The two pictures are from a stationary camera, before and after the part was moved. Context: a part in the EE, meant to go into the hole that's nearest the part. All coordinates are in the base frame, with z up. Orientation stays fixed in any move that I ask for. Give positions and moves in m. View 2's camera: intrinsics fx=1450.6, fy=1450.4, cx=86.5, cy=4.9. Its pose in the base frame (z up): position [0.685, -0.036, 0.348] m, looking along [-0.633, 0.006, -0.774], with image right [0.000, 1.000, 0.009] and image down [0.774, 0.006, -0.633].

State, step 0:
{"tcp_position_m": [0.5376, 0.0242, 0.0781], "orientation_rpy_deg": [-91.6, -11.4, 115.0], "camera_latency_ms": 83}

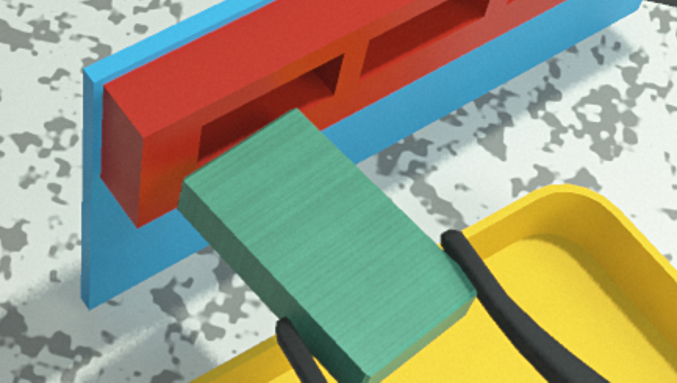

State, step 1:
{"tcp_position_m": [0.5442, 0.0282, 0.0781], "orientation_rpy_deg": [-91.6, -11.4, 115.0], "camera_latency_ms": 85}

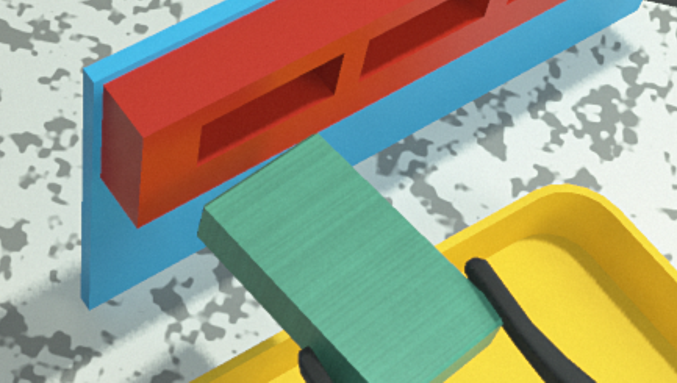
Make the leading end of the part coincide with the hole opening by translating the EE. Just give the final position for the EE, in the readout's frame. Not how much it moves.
[0.5292, 0.0321, 0.0837]

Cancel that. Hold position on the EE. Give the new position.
[0.5442, 0.0282, 0.0781]

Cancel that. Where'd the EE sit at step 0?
[0.5376, 0.0242, 0.0781]
